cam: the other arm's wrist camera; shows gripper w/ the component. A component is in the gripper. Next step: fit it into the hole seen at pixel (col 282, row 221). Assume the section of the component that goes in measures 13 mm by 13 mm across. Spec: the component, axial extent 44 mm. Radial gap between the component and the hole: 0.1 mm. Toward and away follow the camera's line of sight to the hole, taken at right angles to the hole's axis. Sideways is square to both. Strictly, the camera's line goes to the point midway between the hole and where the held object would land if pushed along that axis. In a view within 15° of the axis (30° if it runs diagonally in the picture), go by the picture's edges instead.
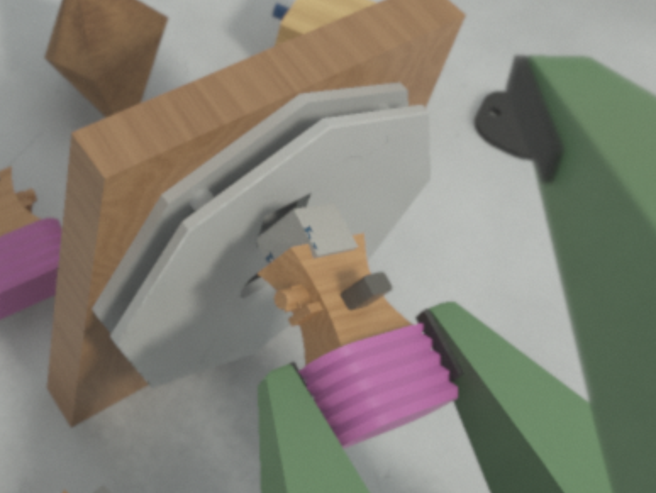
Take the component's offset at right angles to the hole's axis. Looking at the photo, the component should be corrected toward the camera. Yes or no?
No
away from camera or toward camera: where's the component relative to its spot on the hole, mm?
toward camera, 10.5 mm
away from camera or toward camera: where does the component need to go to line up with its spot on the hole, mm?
away from camera, 10.5 mm
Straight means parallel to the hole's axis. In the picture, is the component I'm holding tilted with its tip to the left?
No
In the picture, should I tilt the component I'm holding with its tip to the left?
Yes
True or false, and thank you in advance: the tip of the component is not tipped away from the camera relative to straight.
True
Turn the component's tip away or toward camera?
away
